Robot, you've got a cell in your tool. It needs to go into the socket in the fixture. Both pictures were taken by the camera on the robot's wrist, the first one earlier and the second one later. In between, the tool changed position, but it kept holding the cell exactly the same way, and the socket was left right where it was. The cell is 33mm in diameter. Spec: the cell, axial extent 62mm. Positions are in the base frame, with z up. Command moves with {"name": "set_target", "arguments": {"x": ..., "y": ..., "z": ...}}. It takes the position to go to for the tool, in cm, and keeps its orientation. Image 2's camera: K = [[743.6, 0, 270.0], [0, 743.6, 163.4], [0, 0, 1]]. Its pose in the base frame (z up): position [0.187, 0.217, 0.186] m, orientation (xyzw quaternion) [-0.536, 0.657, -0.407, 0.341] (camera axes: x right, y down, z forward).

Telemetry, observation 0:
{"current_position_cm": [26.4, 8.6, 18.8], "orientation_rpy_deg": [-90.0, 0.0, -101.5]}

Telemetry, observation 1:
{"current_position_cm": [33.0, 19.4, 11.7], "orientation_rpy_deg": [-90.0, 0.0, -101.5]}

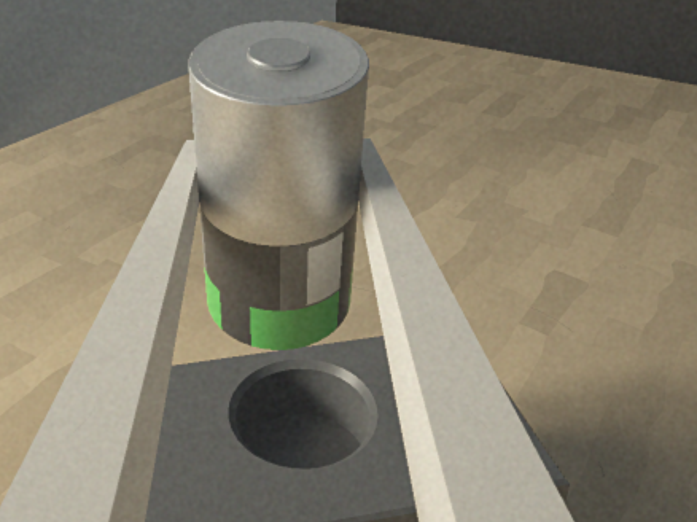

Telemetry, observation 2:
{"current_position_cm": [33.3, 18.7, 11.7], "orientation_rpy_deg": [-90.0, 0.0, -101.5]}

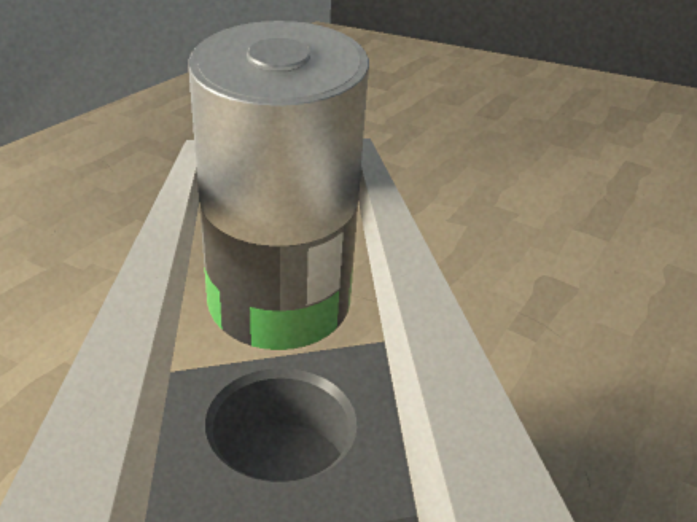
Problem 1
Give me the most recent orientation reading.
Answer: [-90.0, 0.0, -101.5]
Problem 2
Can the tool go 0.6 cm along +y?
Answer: {"name": "set_target", "arguments": {"x": 33.3, "y": 19.3, "z": 11.7}}
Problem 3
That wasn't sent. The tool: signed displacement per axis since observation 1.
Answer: [0.3, -0.7, 0.0]
